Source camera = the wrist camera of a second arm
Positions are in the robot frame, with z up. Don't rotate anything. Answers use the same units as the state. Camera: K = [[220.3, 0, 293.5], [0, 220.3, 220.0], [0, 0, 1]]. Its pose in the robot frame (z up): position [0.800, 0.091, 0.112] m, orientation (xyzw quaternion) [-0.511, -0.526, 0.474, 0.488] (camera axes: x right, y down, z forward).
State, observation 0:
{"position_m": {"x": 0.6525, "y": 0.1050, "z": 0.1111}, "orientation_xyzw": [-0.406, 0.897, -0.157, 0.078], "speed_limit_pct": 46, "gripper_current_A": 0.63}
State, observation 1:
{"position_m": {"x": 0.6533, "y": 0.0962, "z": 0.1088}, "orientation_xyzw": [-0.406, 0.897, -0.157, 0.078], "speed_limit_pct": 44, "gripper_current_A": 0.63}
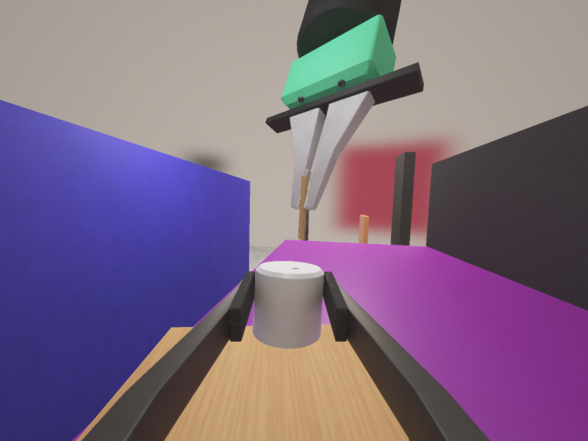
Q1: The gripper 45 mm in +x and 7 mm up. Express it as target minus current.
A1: {"x": 0.0450, "y": 0.0000, "z": 0.0070}

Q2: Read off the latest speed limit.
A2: 44%
